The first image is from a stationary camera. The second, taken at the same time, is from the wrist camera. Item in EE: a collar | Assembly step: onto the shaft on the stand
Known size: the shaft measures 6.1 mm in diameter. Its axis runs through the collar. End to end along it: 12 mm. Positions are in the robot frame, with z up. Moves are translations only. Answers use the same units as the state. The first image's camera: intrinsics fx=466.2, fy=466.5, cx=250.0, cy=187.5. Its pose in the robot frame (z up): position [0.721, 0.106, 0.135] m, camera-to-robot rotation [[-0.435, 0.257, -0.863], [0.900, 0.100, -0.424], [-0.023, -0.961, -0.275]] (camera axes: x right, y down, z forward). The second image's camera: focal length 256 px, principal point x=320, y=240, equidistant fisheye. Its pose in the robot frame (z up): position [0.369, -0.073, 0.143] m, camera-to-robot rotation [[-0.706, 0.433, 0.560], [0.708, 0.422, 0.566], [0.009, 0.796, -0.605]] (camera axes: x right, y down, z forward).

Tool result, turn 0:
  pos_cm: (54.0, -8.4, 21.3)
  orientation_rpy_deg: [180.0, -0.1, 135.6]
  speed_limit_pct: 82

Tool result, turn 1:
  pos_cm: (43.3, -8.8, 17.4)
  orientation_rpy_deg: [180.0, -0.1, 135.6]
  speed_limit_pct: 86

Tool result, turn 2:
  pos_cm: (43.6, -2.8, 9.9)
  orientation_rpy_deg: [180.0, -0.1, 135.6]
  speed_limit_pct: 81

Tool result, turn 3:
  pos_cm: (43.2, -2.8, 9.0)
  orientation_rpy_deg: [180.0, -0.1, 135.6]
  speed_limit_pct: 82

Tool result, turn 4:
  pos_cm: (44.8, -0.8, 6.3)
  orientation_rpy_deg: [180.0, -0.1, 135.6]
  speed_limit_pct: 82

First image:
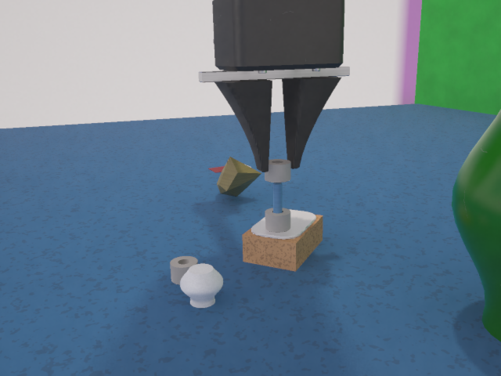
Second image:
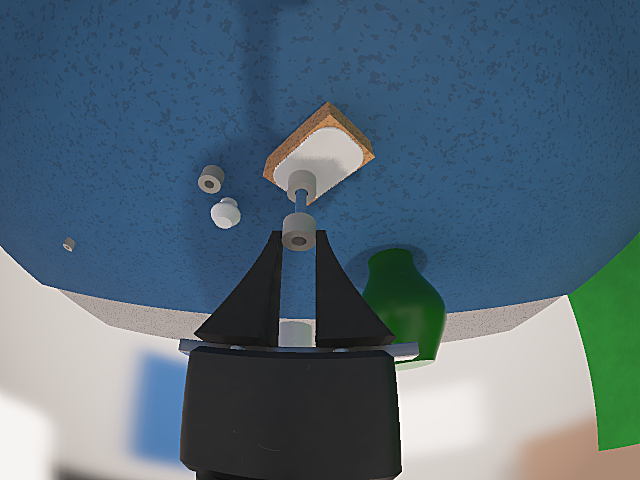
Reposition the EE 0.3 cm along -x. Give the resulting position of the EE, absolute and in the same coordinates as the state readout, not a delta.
(44.5, -0.8, 6.3)
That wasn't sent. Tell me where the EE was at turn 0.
(54.0, -8.4, 21.3)
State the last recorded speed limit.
82%
